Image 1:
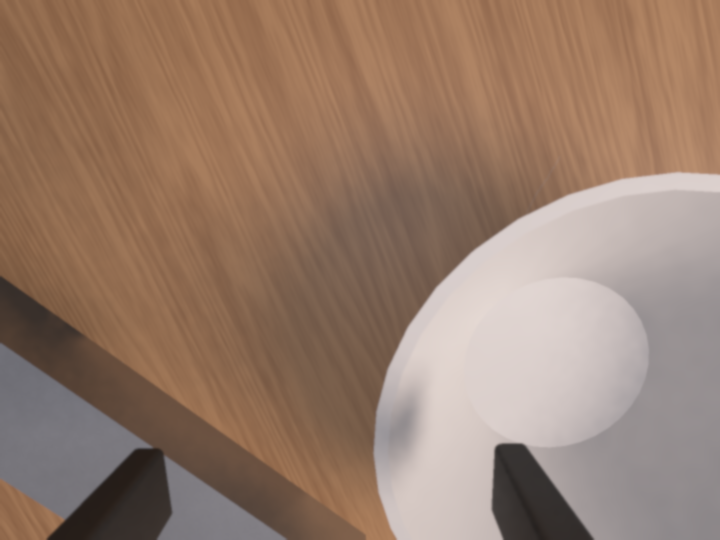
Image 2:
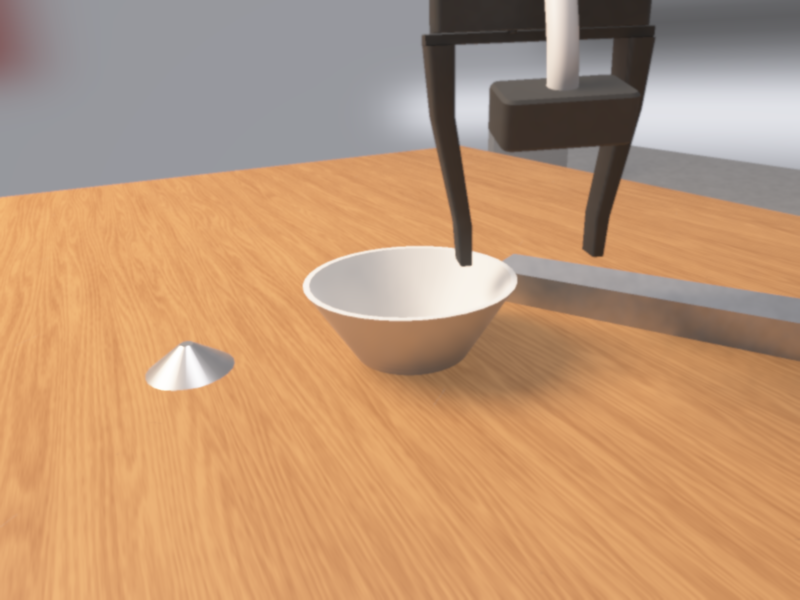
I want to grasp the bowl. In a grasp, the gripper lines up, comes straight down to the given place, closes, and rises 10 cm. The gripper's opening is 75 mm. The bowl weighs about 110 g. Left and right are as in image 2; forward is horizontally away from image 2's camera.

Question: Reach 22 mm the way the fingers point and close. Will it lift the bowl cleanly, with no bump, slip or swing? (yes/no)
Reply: no
